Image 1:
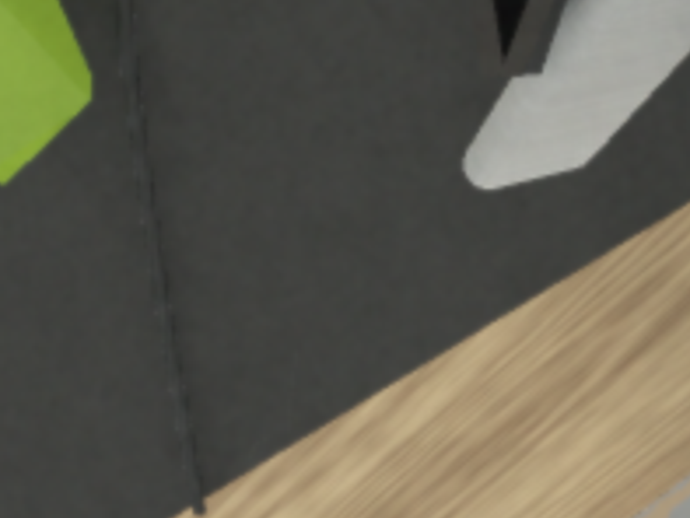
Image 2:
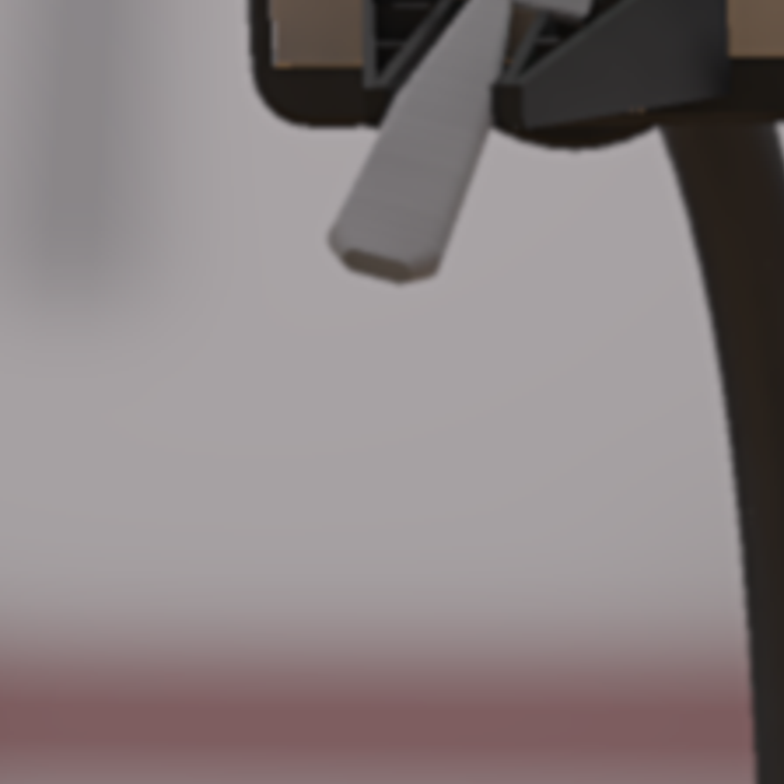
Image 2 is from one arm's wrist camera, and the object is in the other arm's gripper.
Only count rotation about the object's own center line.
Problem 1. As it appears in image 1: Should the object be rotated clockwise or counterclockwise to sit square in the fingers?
clockwise
